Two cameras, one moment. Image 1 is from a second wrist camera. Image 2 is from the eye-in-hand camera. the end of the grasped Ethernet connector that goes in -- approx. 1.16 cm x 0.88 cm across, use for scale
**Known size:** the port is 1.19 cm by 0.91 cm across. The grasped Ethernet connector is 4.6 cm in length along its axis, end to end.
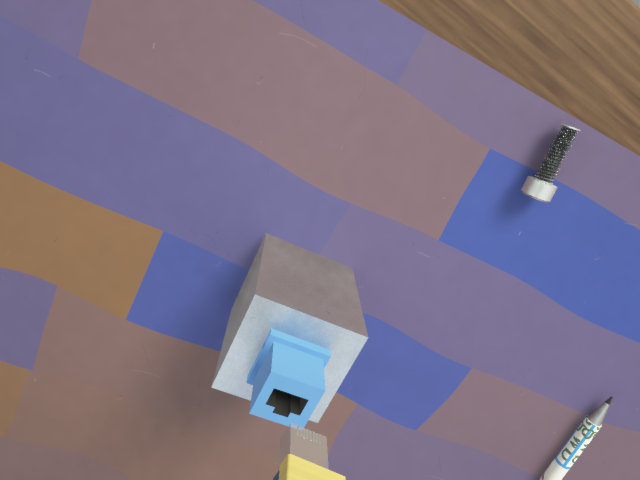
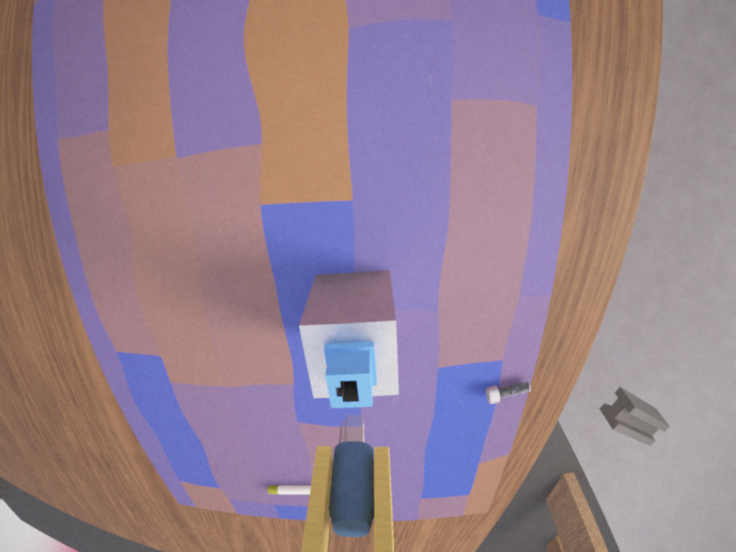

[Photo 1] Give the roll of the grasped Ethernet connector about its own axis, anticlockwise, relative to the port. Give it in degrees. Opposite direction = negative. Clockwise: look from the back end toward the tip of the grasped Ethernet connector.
-3.8

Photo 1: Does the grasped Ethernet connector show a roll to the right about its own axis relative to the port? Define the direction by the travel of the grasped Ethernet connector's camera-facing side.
Yes

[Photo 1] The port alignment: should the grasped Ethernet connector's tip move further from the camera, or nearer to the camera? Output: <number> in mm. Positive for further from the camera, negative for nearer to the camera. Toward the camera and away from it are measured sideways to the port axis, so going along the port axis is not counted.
+0.5
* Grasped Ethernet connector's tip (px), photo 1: [303, 436]
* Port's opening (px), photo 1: [287, 402]
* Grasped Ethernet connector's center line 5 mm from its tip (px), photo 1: [303, 450]
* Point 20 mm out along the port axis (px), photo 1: [285, 452]
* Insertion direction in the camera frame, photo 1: [-0.04, -0.39, 0.92]
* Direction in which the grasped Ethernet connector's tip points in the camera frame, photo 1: [-0.04, -0.39, 0.92]
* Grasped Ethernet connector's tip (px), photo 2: [355, 424]
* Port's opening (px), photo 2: [349, 391]
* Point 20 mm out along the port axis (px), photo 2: [347, 426]
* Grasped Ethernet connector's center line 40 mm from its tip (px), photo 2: [351, 512]
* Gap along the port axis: 14.9 mm
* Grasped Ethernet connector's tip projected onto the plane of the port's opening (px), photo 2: [356, 399]
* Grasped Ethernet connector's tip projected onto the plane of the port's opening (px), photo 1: [303, 400]

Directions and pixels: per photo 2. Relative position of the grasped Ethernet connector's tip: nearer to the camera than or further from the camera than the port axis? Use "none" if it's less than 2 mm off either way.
Further

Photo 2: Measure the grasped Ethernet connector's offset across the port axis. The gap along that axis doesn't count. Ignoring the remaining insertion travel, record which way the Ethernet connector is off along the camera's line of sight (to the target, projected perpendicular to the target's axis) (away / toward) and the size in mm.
Away, 4.1 mm
